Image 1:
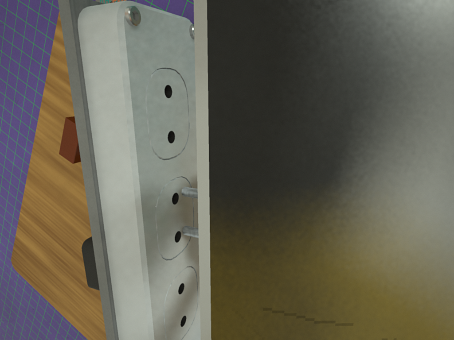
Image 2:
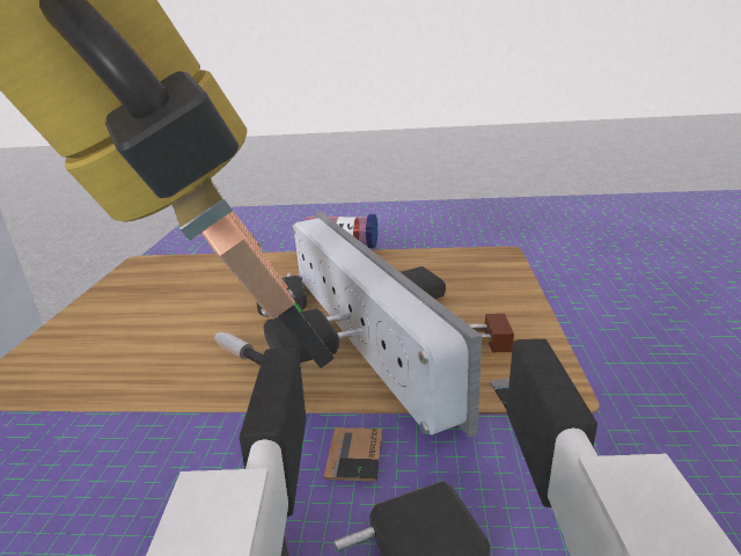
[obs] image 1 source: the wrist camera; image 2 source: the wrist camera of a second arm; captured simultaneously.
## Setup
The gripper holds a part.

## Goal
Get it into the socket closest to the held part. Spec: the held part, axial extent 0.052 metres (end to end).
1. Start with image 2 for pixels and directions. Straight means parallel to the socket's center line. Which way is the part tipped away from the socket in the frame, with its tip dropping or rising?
dropping

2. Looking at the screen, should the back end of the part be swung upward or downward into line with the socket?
downward

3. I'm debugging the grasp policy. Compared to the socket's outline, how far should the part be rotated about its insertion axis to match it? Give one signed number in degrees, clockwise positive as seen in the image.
-3°

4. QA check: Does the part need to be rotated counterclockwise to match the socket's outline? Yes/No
Yes

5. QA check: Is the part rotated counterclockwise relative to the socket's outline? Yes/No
No

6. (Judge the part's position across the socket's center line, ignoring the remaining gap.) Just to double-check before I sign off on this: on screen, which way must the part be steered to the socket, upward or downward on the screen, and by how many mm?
Upward, 4.4 mm

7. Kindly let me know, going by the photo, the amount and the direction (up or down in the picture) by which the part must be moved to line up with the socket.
Up, 4.4 mm
